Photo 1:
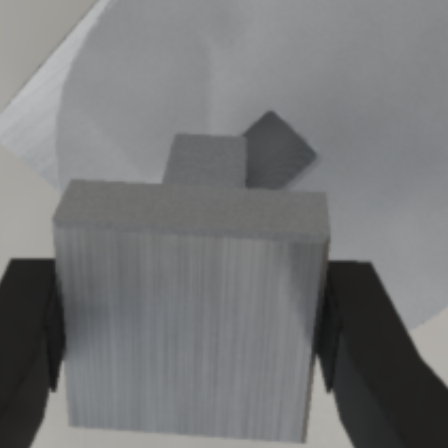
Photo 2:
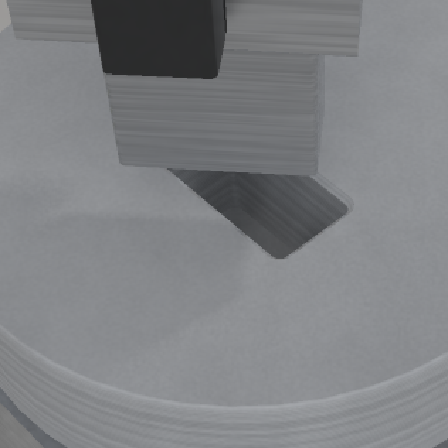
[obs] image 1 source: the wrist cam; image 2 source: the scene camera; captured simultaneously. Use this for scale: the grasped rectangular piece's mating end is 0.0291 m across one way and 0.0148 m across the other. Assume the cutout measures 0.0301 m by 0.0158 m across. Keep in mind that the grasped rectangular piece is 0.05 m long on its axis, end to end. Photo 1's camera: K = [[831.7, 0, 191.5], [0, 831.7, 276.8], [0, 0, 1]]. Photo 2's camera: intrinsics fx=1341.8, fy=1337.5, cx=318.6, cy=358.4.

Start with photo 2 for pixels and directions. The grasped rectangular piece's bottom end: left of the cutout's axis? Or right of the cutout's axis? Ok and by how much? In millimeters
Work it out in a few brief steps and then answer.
Tip at (223, 134), cutout at (252, 180)
Gap along the axis ≈ 17.8 mm
Pushed straight in, it lands at (230, 213)
Its miss has a component of 24.4 px left
Scale that way ≈ 6.24 px/mm
Offset = 24.4 / 6.24 = 3.9 mm
Answer: Left, 3.9 mm
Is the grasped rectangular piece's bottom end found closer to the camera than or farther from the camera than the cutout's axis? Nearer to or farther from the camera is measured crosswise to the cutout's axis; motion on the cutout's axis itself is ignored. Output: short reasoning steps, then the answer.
Photo 2: tip at (223, 134), cutout at (252, 180)
Photo 1: tip at (208, 200), cutout at (246, 177)
Let g be the gap along the axis, d the offset away from photo 2's camera, and s the offset to the right in photo 2
s ≈ -3.9 mm
In photo 2 it looks 7.0 mm out along the axis: 0.68 g + 0.74 d + 0.01 s = 7.0
In photo 1 it looks -7.5 mm across the axis (right is positive): 0.98 d + 0.18 s = -7.5
Solving: g = 17.9 mm, d = -6.9 mm
Answer: Closer
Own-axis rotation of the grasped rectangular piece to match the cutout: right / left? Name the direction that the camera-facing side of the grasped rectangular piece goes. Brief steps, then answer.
Across its tip, its midline runs from (126, 129) to (321, 139)
Matched to the cutout, that would run from (160, 84) to (289, 187)
So it's rolled about 42° right
Answer: Left
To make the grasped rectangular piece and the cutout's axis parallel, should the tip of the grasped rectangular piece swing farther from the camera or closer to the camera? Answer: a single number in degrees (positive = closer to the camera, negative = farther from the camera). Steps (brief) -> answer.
If it were straight, the grasped rectangular piece would be seen about 45° from end-on
It's seen about 45° from end-on
Its rear end leans 45 - 45 = 0°
Answer: 0
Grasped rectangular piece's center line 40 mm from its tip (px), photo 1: (192, 309)
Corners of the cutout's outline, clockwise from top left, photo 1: (176, 197), (270, 109), (320, 157), (225, 240)
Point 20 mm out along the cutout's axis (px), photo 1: (243, 219)
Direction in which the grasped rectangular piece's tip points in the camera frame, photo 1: [0.09, -0.53, 0.84]
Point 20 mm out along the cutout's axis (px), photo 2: (246, 89)
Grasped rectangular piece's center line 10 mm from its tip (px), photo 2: (219, 84)
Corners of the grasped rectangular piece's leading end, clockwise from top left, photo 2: (133, 94), (324, 104), (317, 176), (117, 165)
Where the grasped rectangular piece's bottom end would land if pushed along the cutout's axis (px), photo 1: (214, 165)
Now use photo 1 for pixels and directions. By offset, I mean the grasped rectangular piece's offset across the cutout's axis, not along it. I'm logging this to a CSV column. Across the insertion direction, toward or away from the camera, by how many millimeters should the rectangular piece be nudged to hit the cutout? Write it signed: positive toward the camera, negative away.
-2.2
